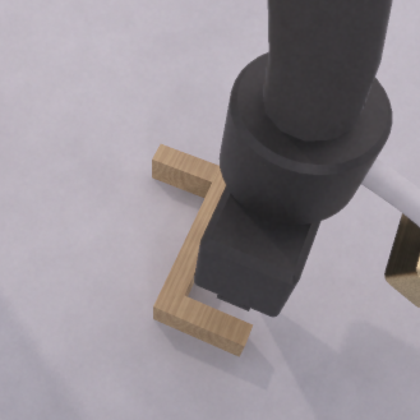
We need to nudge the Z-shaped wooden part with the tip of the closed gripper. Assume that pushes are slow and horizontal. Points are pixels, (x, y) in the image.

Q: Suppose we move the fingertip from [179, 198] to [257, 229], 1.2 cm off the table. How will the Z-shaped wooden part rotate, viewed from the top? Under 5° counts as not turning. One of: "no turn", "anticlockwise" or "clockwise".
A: clockwise

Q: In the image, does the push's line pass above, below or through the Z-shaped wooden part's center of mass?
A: Above it

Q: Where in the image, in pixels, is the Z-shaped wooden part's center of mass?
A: [197, 244]

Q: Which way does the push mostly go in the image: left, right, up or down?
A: right
